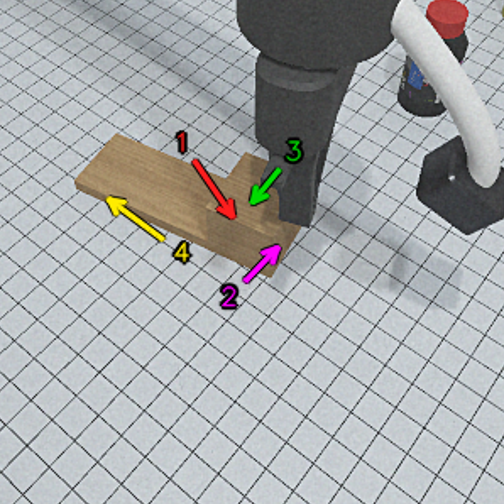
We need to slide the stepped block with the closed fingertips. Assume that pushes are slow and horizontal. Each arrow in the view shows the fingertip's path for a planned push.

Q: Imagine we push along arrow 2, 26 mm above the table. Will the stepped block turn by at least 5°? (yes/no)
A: yes
